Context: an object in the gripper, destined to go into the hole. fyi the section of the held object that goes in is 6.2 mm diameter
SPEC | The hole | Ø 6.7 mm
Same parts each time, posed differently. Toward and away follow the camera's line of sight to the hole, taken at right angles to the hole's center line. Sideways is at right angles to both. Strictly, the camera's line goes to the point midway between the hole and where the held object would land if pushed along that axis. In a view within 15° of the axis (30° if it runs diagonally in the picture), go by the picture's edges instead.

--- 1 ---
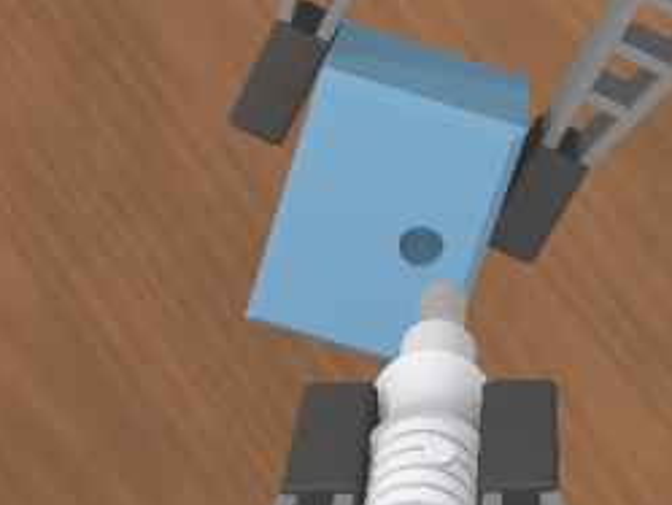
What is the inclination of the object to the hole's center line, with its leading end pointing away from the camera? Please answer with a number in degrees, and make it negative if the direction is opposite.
-6.1

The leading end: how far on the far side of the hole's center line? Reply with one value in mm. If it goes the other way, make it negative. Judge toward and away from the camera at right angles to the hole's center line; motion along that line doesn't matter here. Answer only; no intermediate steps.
-1.5
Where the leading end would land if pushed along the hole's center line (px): (451, 241)

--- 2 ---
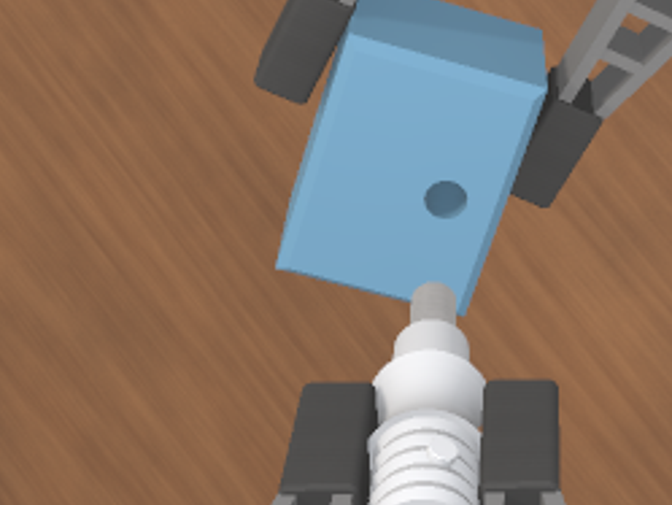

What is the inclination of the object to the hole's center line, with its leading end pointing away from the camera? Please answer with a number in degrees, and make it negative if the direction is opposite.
0.0

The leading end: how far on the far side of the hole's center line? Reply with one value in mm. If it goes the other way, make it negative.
-1.2
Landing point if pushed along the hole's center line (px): (438, 193)

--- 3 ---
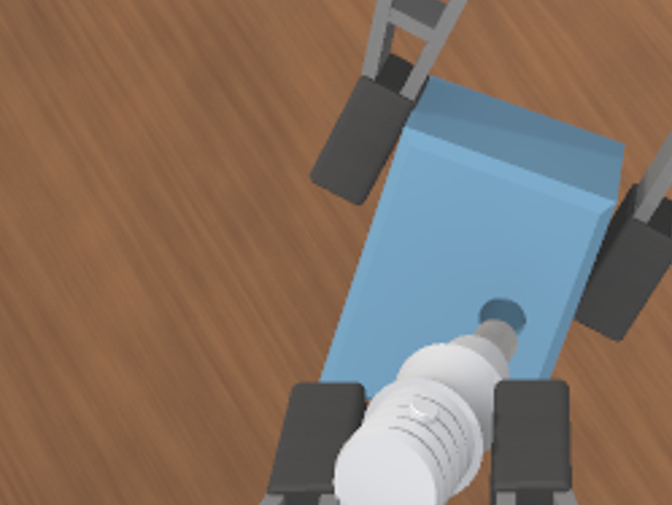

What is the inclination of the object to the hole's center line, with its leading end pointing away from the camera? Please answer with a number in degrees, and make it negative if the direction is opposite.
5.8

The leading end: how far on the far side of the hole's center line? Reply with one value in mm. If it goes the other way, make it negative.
0.0
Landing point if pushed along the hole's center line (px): (502, 319)

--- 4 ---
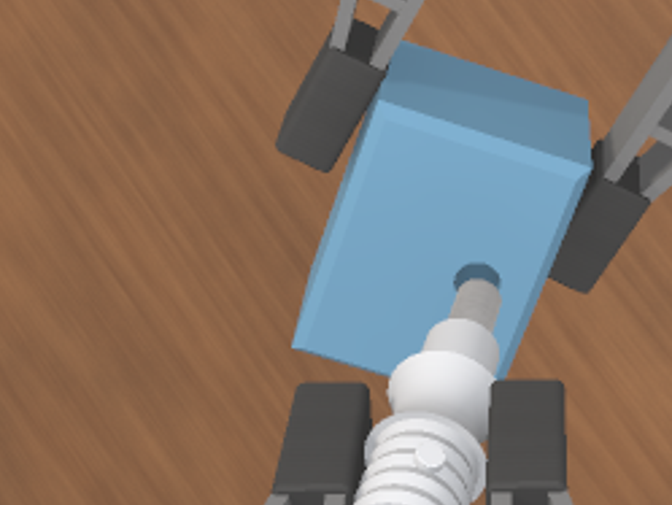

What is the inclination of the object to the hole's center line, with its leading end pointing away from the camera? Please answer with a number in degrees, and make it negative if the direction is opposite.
-3.6

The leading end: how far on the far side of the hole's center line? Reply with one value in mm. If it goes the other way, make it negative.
-3.4
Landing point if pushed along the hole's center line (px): (481, 263)

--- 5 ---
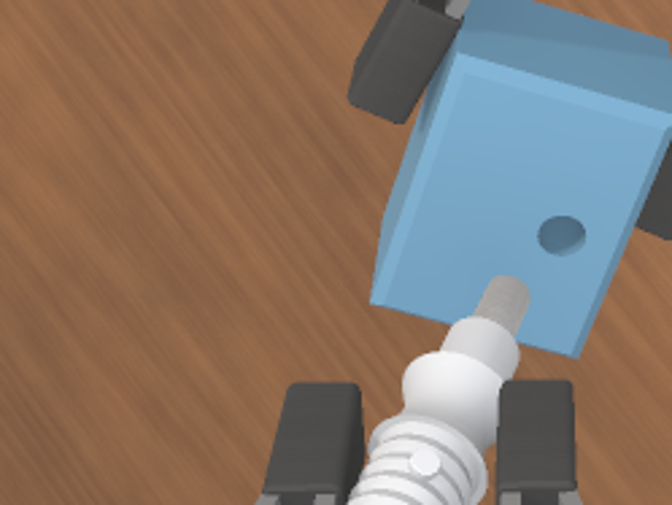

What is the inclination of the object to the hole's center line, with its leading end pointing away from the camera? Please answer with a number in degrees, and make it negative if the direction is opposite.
-1.8

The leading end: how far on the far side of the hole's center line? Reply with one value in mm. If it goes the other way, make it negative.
5.4
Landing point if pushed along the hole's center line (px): (510, 267)

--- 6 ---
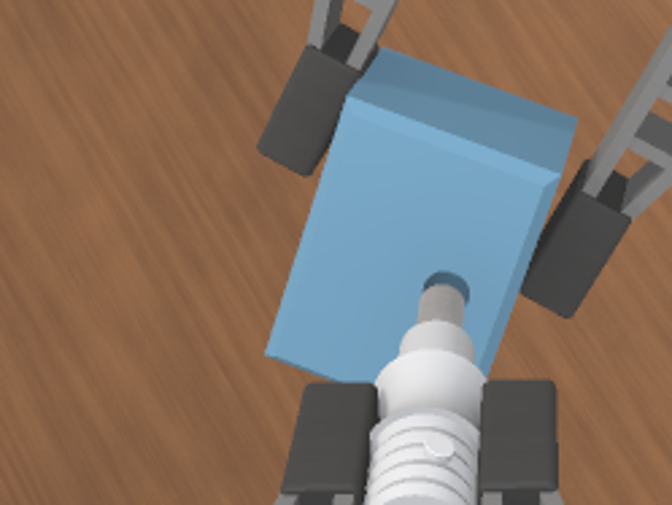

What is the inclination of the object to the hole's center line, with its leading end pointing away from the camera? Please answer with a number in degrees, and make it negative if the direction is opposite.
-2.8

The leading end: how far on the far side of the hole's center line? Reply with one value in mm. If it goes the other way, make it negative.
-0.1
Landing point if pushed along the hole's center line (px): (446, 292)

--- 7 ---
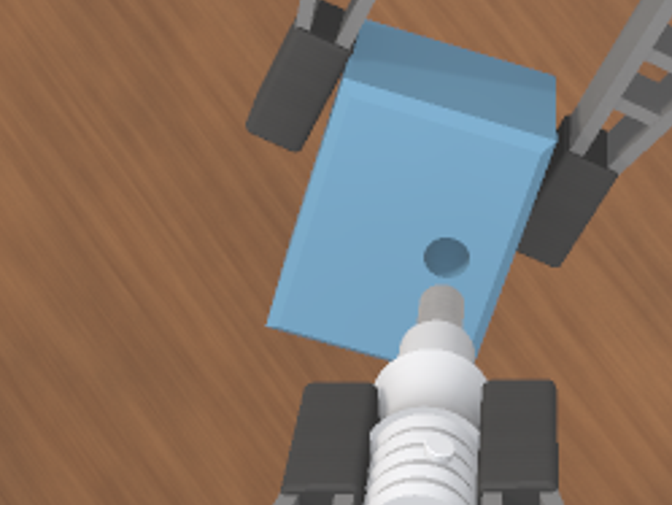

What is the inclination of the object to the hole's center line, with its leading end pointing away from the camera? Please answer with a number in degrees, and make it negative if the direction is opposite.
0.0

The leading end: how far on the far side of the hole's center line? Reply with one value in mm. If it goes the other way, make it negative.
0.0
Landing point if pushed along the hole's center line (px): (446, 257)

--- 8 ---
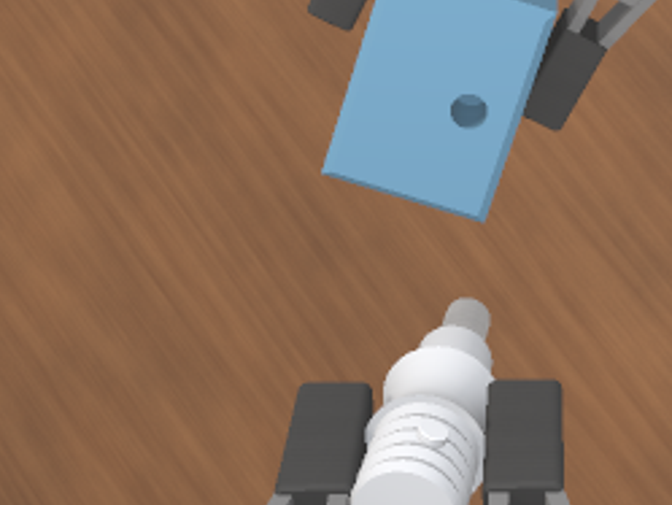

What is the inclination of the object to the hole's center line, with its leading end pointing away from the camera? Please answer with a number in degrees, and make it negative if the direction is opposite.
0.1

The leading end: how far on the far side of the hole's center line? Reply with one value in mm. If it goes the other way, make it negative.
3.2
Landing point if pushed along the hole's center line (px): (485, 129)
